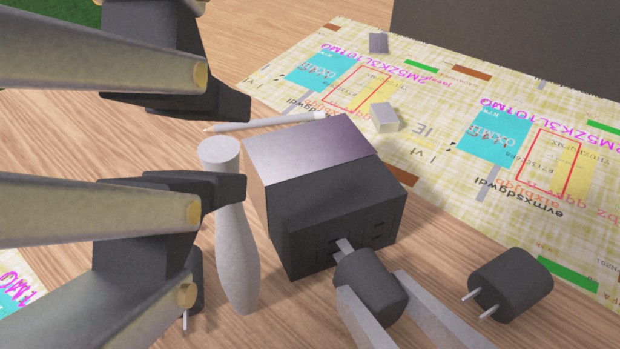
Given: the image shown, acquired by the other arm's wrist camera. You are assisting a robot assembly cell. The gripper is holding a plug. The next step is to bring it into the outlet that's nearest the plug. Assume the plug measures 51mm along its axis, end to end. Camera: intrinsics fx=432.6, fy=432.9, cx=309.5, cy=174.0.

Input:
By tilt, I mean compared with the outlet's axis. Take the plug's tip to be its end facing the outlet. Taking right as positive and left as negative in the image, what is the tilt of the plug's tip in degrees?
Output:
-3°
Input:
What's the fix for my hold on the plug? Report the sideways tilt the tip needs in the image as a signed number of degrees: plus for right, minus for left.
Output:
3°
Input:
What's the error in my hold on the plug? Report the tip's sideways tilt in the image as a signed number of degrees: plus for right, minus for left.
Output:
-3°
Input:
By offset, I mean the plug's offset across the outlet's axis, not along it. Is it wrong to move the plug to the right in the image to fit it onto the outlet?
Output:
Yes
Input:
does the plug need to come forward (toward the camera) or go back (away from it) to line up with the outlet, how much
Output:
forward, 2.1 mm
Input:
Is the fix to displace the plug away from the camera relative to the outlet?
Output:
No
